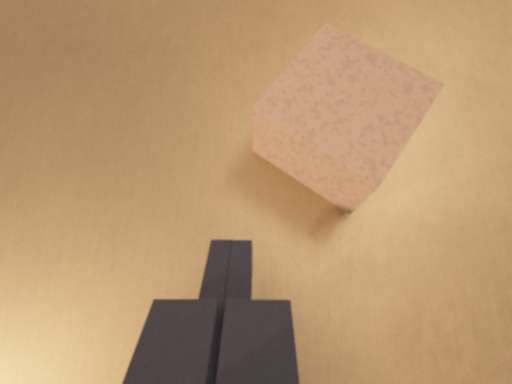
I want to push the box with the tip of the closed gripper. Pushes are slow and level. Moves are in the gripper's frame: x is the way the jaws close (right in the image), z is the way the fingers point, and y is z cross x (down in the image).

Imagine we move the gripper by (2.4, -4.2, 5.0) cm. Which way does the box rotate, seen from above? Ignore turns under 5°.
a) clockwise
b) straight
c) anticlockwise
a

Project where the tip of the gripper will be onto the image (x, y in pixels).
(291, 105)

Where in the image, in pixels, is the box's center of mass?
(338, 121)

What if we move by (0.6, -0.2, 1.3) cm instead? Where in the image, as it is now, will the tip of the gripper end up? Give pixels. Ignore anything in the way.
(248, 228)

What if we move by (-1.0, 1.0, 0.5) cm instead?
(210, 262)
